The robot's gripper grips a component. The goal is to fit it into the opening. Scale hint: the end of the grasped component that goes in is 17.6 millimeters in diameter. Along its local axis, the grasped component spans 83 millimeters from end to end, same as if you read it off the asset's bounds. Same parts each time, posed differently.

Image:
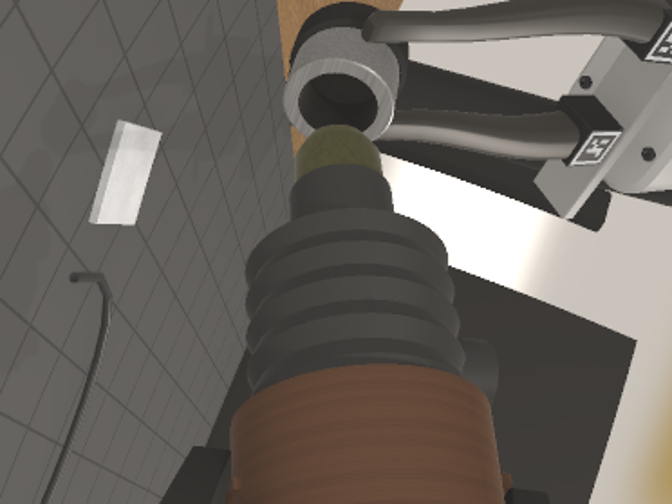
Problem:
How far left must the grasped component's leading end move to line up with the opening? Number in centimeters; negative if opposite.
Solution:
0.17
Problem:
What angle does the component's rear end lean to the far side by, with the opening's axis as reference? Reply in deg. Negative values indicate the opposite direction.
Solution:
6.5

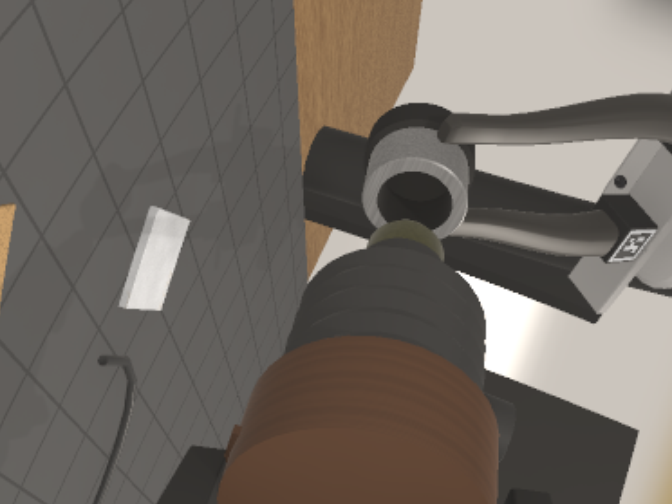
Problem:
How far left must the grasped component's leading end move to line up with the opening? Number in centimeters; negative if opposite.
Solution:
-0.06
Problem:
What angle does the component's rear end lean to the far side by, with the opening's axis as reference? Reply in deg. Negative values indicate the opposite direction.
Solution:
-6.1

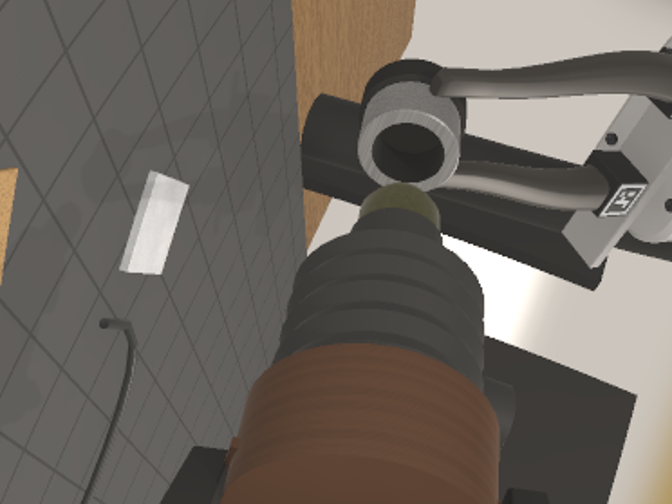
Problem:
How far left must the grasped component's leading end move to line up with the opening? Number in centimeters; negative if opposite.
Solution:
0.00
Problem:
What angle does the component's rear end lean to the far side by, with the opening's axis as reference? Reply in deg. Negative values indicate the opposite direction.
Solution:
0.0

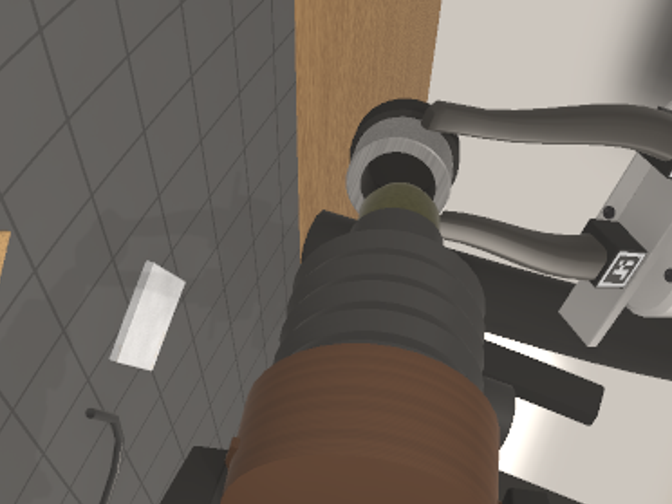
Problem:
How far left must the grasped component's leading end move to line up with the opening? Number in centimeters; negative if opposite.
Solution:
0.17
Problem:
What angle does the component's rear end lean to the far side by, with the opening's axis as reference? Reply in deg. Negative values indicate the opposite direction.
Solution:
10.4

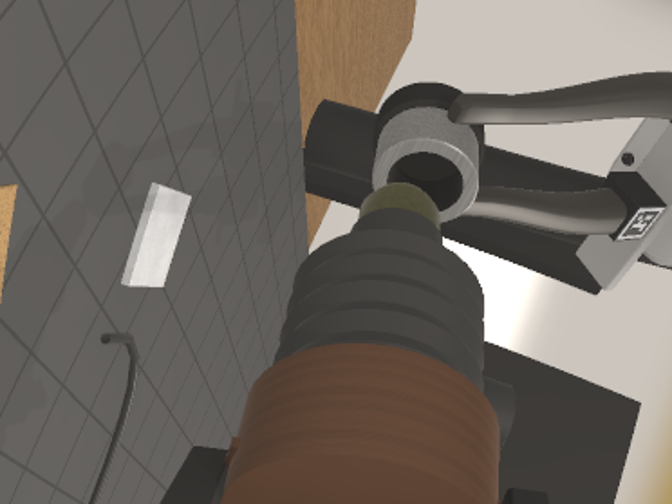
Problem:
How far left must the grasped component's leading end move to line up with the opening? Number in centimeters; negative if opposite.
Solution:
-0.48
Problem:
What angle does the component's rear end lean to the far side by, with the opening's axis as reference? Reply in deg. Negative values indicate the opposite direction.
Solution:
0.0

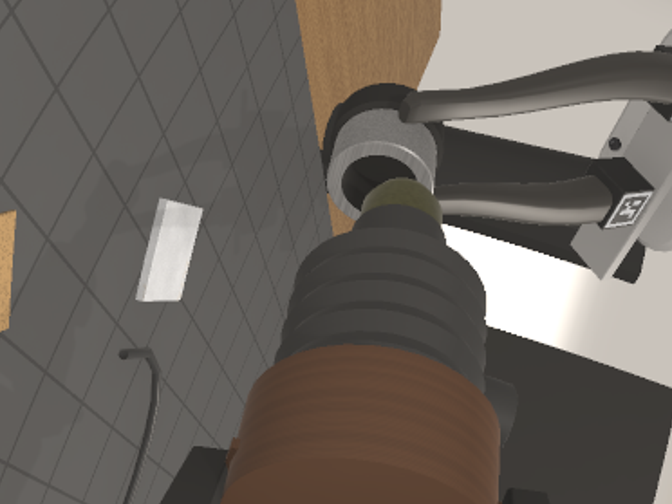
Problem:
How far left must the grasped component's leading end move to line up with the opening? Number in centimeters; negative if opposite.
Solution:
0.58
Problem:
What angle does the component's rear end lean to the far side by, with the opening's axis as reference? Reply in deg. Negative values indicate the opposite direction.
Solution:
0.6

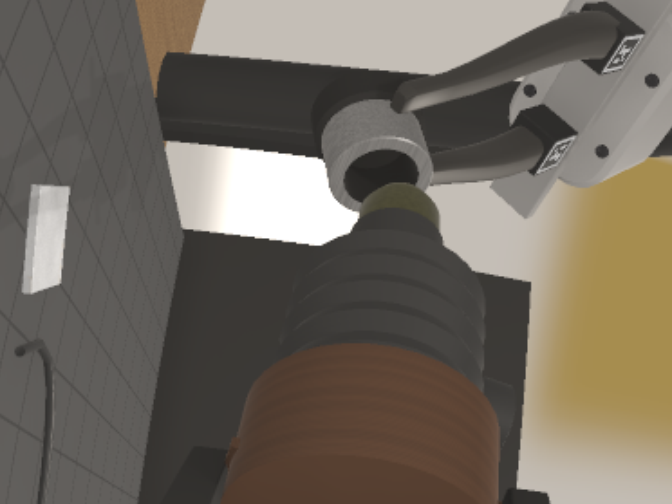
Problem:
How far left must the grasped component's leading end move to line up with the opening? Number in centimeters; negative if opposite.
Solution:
0.28
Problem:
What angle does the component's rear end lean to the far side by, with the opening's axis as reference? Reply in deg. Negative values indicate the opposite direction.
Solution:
-9.8

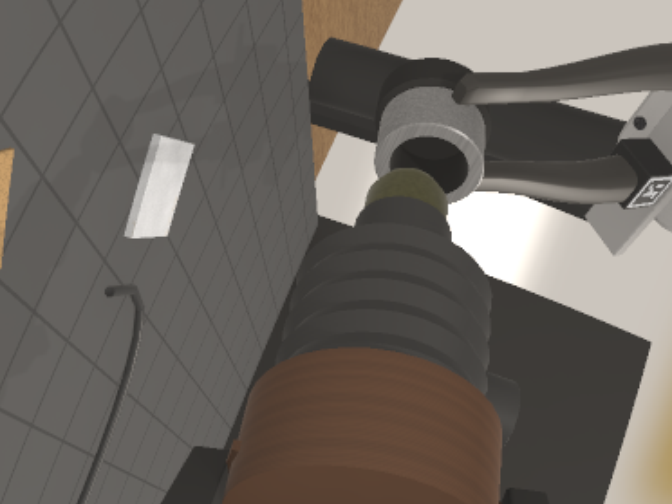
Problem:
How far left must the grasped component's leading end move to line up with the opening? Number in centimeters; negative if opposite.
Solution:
-0.38
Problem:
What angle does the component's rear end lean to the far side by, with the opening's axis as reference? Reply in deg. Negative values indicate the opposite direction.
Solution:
-2.0
